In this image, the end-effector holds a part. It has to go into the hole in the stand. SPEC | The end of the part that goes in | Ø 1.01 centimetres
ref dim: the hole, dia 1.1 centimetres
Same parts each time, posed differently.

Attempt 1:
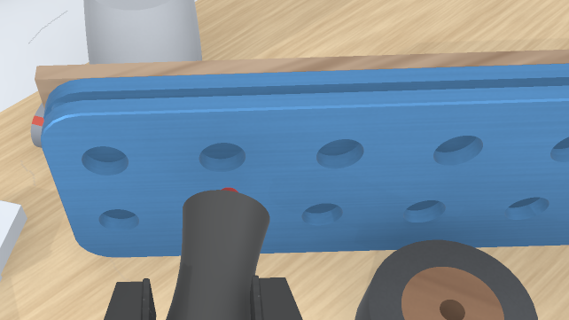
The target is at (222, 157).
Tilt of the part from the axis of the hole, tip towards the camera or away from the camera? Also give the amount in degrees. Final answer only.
1° away
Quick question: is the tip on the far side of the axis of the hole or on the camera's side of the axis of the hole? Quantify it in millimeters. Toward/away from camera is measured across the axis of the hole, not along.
2.6 mm to the far side
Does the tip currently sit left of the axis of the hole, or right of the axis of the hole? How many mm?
1.2 mm right
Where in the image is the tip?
(229, 192)

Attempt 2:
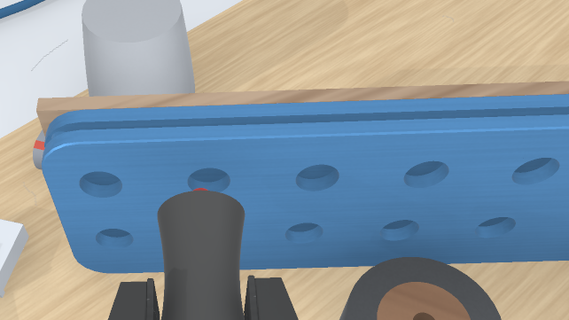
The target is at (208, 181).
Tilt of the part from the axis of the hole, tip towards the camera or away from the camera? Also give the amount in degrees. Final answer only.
0°
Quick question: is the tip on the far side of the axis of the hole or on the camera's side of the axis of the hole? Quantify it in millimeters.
9.3 mm to the camera's side
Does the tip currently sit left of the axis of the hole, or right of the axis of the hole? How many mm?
2.1 mm left
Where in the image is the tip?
(200, 193)

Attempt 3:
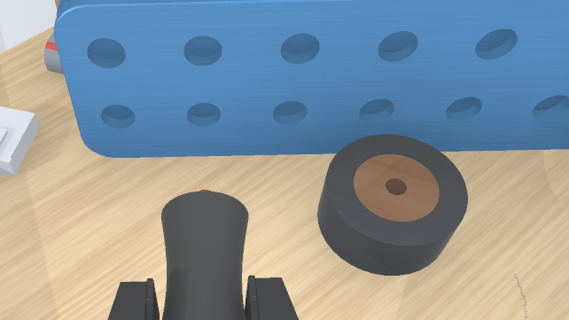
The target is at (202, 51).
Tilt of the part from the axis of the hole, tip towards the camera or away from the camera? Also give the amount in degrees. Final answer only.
1° away
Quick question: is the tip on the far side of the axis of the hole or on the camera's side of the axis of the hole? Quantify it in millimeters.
3.4 mm to the camera's side
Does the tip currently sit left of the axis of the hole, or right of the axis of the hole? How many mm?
0.2 mm left
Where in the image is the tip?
(205, 194)

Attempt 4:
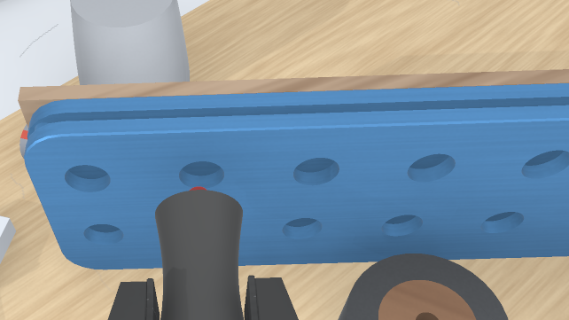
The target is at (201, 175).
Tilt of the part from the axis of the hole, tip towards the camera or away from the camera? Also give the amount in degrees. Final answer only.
0°
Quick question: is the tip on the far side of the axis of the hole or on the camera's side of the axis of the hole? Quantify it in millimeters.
2.6 mm to the camera's side
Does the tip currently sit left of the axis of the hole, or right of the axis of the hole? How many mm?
0.9 mm left
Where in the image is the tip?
(198, 191)

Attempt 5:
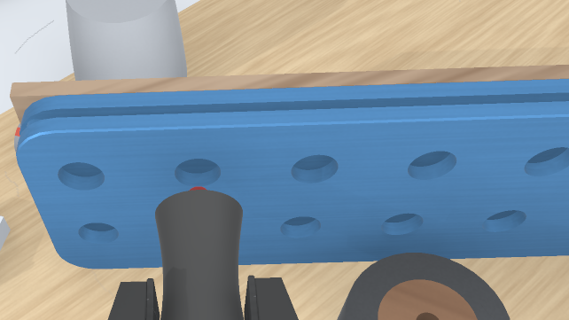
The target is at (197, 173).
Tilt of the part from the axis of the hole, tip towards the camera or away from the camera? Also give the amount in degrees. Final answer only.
0°
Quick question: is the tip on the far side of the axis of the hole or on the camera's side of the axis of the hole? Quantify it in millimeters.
0.0 mm
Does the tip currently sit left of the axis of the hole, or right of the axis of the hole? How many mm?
0.0 mm
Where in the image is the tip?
(198, 191)

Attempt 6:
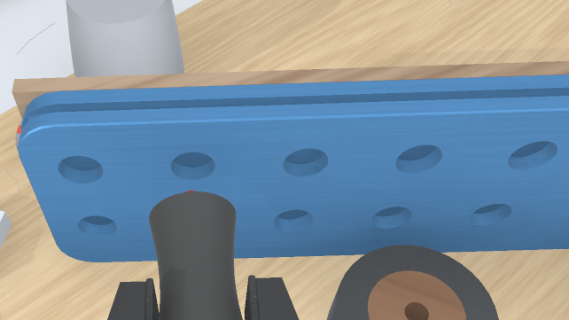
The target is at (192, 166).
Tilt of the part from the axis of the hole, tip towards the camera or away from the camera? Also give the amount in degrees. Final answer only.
2° away
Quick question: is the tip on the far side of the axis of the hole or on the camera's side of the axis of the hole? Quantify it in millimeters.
1.8 mm to the camera's side
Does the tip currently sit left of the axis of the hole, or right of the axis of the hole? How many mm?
0.6 mm left
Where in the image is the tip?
(190, 195)

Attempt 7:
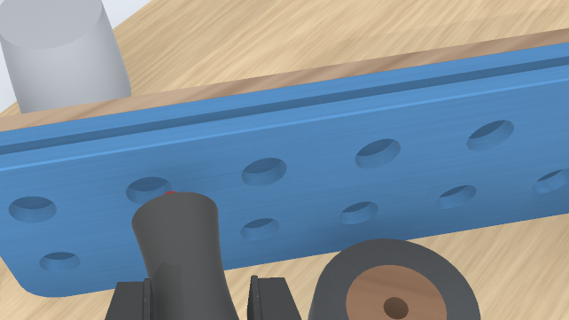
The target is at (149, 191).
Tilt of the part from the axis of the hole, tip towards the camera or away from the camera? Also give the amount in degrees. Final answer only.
2° away
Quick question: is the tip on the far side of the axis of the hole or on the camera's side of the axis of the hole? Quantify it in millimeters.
0.5 mm to the camera's side
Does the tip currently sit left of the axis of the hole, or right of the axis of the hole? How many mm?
4.8 mm right
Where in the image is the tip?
(170, 196)

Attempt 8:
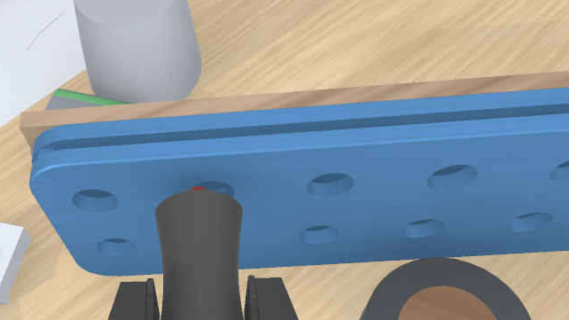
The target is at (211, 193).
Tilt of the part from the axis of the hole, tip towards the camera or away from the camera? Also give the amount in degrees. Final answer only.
5° away
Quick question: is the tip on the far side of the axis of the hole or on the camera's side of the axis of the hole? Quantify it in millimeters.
1.7 mm to the camera's side
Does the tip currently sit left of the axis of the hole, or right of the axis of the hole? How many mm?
3.0 mm left
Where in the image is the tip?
(198, 191)
